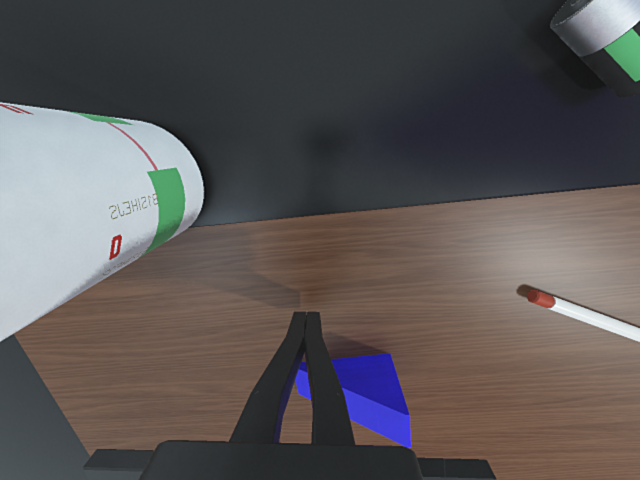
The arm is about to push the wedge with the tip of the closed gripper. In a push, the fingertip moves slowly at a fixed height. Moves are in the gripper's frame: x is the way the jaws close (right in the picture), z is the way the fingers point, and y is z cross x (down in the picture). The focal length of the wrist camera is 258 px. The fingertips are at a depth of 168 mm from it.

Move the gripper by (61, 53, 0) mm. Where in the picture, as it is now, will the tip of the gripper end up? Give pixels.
(392, 383)

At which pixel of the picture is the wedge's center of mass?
(359, 389)

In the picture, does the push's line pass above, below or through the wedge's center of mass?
Above it

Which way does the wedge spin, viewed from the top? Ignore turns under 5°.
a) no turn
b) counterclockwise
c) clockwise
c

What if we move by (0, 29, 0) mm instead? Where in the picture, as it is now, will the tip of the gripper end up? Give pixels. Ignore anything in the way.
(307, 354)

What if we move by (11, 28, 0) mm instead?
(322, 353)

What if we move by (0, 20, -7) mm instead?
(306, 352)
